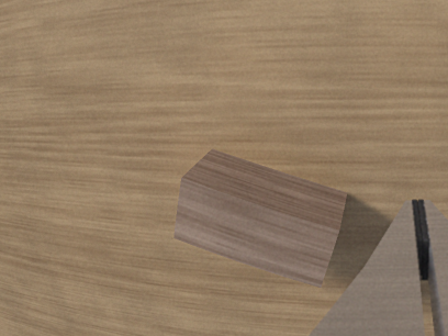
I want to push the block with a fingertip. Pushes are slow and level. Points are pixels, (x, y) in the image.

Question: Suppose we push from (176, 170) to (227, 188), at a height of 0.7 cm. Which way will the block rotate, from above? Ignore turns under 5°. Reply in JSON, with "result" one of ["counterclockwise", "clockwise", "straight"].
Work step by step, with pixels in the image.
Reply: In the image, it goes mostly right.
The center of mass is at (262, 215). Projected to the push's height, it's at (268, 203).
The push's line passes through the center of mass.
Pushing right, through the center of mass, slides it with almost no turn.
Answer: {"result": "straight"}
